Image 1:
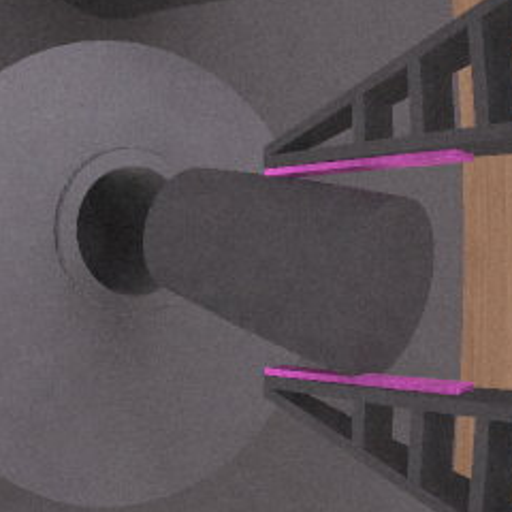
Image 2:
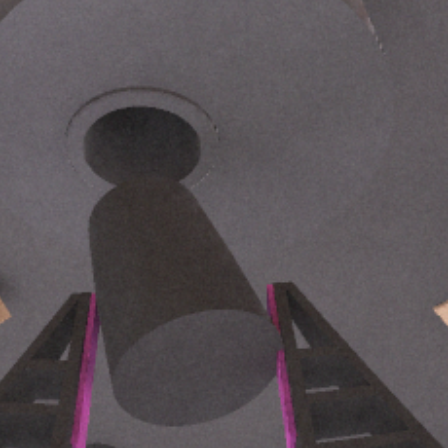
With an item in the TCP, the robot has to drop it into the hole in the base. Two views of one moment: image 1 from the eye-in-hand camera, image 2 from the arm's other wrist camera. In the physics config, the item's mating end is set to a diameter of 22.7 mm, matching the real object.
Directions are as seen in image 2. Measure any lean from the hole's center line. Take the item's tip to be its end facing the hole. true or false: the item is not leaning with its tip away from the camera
false

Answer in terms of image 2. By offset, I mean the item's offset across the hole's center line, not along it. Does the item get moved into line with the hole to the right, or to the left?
left

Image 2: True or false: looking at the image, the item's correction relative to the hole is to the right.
False

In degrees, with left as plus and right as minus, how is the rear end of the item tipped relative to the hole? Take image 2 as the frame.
-13°
